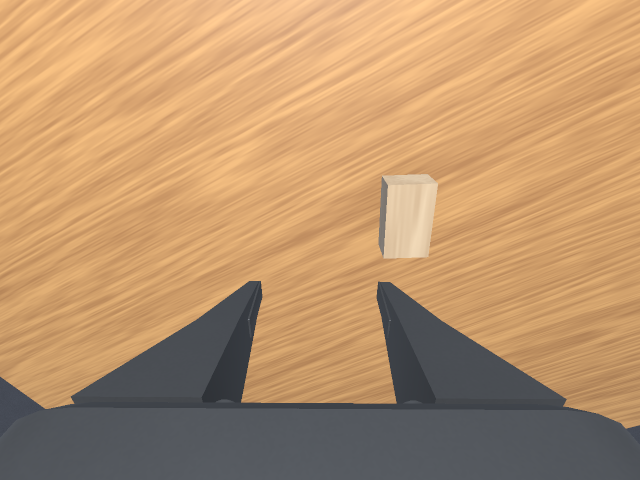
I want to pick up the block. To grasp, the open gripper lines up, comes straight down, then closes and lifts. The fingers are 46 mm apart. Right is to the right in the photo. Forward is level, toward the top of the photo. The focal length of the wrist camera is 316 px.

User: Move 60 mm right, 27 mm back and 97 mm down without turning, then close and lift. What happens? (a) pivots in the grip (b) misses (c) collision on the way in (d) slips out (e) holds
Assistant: e

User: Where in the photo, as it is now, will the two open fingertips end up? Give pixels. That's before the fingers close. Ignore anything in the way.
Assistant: (372, 239) and (436, 240)

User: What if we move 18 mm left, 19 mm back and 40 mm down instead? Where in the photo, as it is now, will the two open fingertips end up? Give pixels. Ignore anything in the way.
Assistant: (242, 274) and (328, 274)

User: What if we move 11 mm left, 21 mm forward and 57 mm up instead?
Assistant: (153, 370) and (374, 371)
